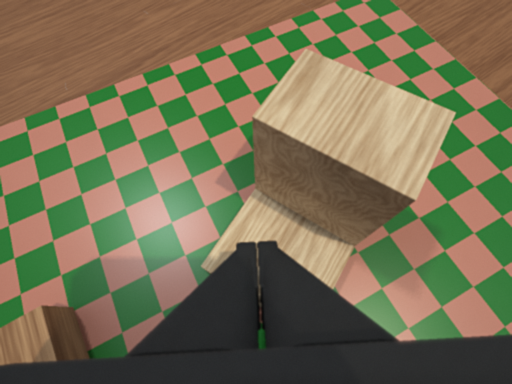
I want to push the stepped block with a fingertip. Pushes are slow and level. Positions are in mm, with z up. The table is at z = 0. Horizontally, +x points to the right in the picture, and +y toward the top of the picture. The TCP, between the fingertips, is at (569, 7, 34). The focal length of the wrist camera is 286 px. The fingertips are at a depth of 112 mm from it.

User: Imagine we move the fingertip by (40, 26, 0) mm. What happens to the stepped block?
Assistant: It slides, and turns counterclockwise by about 25° (seen from above).

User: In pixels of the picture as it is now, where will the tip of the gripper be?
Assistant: (351, 198)

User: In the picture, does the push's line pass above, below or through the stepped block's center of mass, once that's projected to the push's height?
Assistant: Below it
